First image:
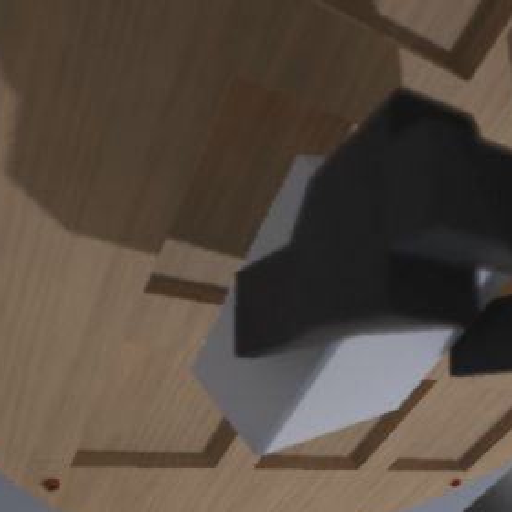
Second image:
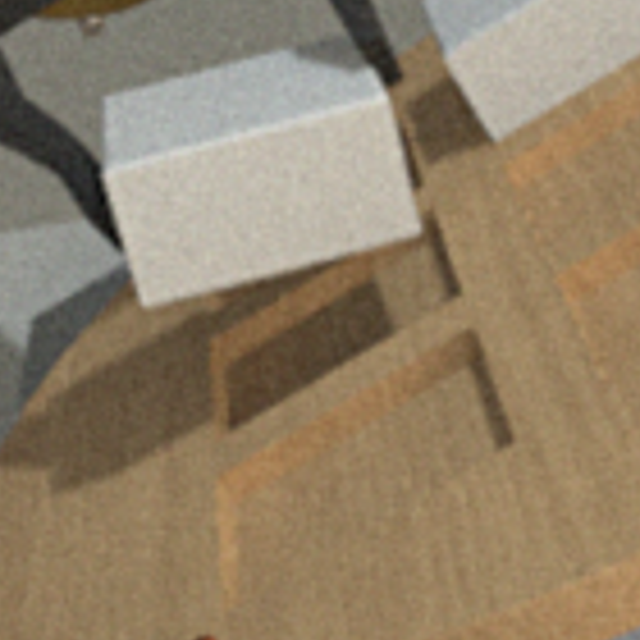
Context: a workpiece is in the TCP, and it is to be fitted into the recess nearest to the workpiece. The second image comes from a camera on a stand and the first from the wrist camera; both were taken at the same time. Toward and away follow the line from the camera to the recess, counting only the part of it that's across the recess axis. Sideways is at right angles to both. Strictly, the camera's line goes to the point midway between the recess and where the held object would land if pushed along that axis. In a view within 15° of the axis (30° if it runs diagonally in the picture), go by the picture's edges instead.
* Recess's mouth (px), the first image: (281, 222)
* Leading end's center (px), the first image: (318, 267)
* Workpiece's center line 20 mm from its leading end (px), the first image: (382, 335)
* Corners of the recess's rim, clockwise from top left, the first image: (235, 75), (423, 151), (311, 321), (143, 292)
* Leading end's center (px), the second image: (272, 231)
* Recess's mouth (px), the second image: (328, 319)
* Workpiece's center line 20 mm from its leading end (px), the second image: (242, 122)
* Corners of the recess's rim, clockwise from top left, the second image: (209, 341), (432, 207), (463, 293), (214, 442)
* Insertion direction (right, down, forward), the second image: [0.51, 0.78, 0.36]
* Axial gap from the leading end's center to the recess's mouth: 18.4 mm
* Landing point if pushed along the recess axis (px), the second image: (328, 315)
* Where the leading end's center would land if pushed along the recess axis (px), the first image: (285, 216)
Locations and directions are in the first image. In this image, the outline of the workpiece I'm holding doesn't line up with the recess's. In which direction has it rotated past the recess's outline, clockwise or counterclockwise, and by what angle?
Counterclockwise, 2°.
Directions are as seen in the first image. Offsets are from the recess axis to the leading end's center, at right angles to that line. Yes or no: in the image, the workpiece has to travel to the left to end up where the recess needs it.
Yes
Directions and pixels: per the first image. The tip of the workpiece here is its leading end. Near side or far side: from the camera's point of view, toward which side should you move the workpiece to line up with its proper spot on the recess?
Far side
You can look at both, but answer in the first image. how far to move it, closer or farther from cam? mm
farther, 0.9 mm
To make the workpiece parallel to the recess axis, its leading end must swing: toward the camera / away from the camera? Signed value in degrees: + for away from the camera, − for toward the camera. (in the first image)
15
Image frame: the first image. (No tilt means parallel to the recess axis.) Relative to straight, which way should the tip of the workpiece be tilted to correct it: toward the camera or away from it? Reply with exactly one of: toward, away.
away
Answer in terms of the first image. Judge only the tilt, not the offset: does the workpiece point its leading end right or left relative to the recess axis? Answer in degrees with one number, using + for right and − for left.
-9
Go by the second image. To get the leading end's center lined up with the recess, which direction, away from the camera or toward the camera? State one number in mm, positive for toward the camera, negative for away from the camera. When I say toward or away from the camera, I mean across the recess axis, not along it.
1.7
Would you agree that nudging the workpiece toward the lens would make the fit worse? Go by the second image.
No
